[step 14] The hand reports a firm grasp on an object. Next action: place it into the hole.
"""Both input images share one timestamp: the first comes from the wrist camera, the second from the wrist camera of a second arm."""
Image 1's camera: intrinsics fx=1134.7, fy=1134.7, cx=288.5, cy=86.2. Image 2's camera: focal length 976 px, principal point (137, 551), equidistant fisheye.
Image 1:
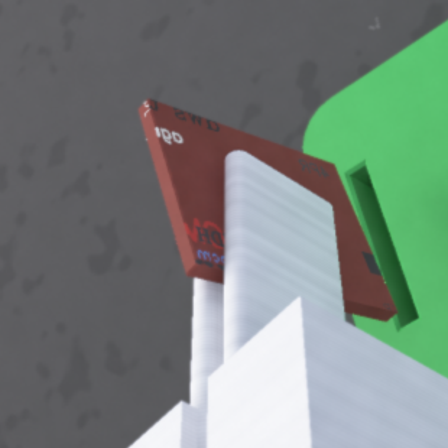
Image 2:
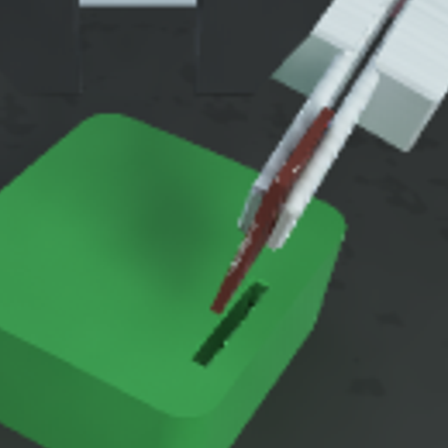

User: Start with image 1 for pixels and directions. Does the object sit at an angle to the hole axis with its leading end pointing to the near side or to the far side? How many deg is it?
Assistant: near side, 6 deg
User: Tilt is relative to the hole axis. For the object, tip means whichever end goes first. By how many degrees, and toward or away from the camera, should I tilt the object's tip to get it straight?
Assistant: 6 degrees, away from the camera.
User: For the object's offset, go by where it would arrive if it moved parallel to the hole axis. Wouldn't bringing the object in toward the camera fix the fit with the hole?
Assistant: No
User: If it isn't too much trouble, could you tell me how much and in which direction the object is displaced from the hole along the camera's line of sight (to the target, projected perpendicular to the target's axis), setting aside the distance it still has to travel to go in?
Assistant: 4 mm toward the camera
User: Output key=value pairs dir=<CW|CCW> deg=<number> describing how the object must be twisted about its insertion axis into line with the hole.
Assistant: dir=CW deg=5
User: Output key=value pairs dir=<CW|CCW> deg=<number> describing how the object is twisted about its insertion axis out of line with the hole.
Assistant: dir=CCW deg=5
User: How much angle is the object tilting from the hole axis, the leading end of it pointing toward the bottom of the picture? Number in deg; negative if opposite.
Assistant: -8
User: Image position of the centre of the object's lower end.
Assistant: (360, 239)
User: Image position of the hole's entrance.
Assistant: (380, 241)
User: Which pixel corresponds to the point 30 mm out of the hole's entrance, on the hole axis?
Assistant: (245, 168)
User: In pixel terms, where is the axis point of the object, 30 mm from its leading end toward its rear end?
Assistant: (179, 185)
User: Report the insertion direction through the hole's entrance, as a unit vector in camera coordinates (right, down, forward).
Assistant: [0.59, 0.39, 0.71]
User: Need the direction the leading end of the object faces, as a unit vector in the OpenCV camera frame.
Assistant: [0.71, 0.29, 0.64]
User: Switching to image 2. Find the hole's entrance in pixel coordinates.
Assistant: (231, 319)
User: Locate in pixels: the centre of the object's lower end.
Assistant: (241, 271)
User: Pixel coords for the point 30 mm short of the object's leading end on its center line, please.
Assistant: (301, 152)
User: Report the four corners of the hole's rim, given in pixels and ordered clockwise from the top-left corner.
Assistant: (254, 278), (268, 285), (205, 365), (191, 357)
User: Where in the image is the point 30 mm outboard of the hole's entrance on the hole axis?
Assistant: (260, 194)
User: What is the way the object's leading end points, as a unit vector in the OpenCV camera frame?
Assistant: [-0.23, 0.40, 0.89]
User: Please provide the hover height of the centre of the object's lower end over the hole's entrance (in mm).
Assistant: 9 mm
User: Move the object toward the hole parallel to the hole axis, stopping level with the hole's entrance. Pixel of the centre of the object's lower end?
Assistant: (233, 305)
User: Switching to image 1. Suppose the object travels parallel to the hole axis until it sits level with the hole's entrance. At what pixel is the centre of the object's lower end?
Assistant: (396, 258)
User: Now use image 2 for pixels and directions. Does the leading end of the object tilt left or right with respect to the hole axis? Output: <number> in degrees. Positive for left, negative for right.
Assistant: 10
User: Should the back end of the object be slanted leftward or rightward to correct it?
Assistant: It should be slanted leftward.
